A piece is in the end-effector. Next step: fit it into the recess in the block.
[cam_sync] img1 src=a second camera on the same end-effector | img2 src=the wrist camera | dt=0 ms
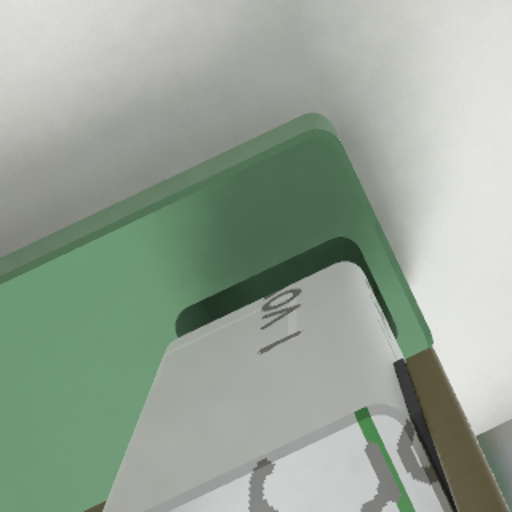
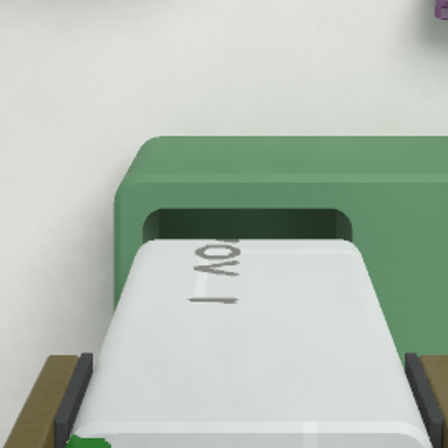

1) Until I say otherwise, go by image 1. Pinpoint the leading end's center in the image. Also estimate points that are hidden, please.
[284, 360]

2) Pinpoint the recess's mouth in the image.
[286, 329]

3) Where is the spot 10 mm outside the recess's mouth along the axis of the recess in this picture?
[286, 350]

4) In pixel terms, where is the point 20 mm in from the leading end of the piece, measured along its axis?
[283, 414]

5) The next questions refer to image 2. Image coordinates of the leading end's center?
[248, 307]

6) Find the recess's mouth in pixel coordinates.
[247, 273]

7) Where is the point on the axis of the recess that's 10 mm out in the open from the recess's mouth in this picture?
[247, 295]

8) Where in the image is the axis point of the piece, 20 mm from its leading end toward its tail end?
[248, 366]

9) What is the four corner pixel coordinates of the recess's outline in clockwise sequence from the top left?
[142, 208], [352, 208], [352, 338], [142, 338]

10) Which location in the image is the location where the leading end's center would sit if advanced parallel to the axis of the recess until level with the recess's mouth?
[248, 274]

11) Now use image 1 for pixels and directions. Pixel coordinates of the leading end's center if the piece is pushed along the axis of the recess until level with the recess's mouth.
[285, 329]
